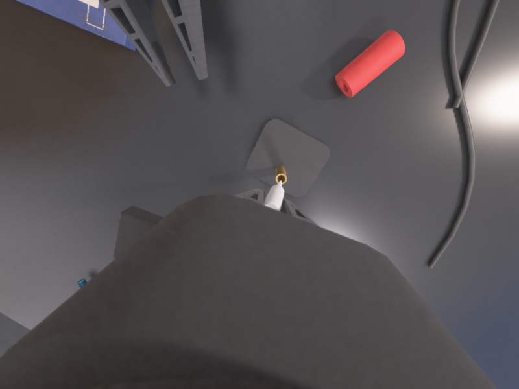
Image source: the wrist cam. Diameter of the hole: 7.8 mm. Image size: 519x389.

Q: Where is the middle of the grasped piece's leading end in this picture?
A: (280, 181)
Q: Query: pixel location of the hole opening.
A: (281, 179)
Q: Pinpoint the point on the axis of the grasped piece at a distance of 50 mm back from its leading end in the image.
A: (275, 196)
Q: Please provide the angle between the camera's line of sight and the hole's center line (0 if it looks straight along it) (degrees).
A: 14 degrees
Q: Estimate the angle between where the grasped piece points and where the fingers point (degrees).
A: 6 degrees
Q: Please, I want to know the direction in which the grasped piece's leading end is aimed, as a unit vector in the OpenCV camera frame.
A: [0.17, -0.28, 0.95]
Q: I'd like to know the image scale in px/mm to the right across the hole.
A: 1.0
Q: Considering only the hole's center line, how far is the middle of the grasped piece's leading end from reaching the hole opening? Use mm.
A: Hard to tell from nearly end-on: probably 0 to 16 mm. A side view would help.
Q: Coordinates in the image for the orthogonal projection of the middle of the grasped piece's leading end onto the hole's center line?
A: (281, 182)
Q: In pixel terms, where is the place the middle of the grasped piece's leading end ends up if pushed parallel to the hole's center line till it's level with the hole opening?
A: (280, 178)
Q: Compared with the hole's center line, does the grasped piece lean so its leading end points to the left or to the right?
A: Right
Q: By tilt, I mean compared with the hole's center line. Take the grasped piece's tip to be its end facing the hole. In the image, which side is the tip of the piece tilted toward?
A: Right
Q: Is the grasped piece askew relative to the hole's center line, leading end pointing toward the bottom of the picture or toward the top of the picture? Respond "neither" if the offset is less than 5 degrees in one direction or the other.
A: neither
